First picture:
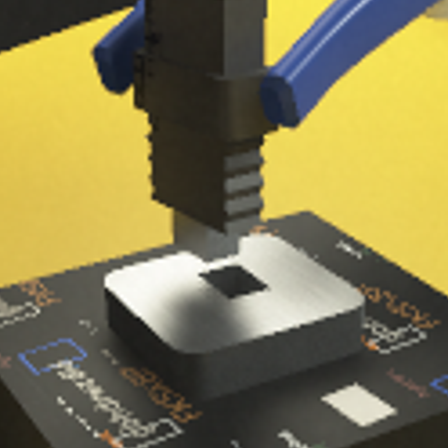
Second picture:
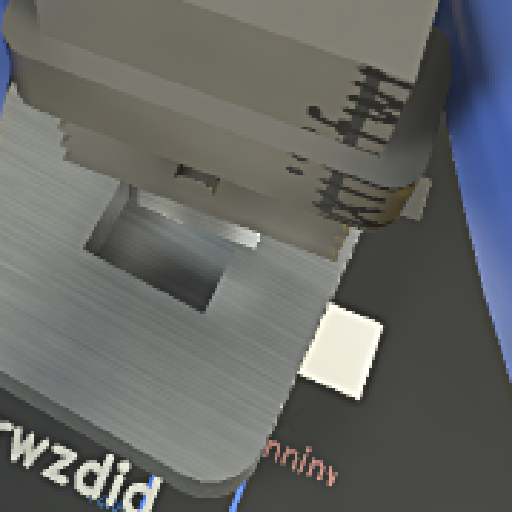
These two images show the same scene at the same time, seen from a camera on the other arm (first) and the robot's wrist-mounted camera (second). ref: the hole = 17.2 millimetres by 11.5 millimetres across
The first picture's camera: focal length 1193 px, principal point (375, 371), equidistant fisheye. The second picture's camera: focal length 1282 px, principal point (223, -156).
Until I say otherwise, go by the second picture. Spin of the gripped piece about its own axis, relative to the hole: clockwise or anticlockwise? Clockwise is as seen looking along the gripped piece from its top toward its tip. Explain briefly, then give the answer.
Across its tip, its midline runs from (155, 172) to (264, 213)
Matched to the hole, that would run from (158, 166) to (261, 220)
So it's rolled about 7° anticlockwise
=> Anticlockwise
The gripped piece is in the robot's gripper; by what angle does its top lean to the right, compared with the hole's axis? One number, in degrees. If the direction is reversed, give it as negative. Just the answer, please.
+1
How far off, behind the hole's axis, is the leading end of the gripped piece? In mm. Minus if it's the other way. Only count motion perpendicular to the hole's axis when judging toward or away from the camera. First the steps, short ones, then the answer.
The second picture: tip at (209, 192), hole at (164, 239)
The first picture: tip at (206, 250), hole at (233, 280)
Let g be the gap along the axis, d the offset away from the second picture's camera, and s the offset to the right in the second picture
s ≈ 5.5 mm
In the second picture it looks 5.4 mm out along the axis: 0.31 g + 0.95 d - 0.05 s = 5.4
In the first picture it looks 7.6 mm out along the axis: 0.9 g - 0.35 d + 0.26 s = 7.6
Solving: g = 8.1 mm, d = 3.3 mm
=> +3.3
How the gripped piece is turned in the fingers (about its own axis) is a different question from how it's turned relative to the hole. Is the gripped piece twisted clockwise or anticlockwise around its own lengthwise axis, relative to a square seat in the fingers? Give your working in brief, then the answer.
Across its tip, its midline runs from (155, 172) to (264, 213)
Square in the fingers, that would run from (151, 191) to (267, 194)
So it's rolled about 19° clockwise
=> Clockwise
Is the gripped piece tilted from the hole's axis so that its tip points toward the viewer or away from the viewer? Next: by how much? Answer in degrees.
Away, 3°
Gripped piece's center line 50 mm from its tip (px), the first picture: (203, 45)
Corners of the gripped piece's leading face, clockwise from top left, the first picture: (174, 246), (204, 237), (238, 254), (207, 263)
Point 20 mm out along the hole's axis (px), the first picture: (231, 204)
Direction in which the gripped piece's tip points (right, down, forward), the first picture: [-0.04, 0.89, 0.46]
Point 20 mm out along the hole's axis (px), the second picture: (163, 183)
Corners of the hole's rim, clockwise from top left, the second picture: (127, 170), (244, 231), (203, 313), (82, 248)
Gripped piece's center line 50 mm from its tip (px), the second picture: (230, 24)
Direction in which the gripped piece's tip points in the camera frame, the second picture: [-0.05, 0.53, 0.85]
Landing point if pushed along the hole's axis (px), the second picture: (208, 215)
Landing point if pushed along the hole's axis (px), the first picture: (207, 280)
